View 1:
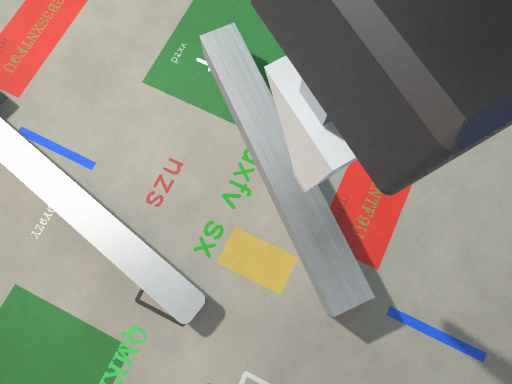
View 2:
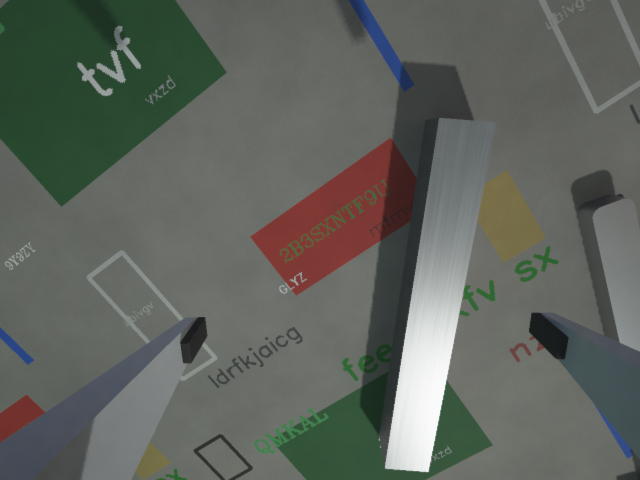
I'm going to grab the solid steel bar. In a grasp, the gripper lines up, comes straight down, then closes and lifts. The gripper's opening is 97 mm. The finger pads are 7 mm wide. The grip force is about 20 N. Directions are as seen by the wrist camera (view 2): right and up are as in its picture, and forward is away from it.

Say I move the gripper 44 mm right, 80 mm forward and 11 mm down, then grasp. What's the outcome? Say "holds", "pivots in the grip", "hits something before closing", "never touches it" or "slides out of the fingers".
holds

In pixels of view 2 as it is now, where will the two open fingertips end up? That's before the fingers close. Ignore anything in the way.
[339, 312] and [528, 309]

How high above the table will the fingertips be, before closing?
13 mm
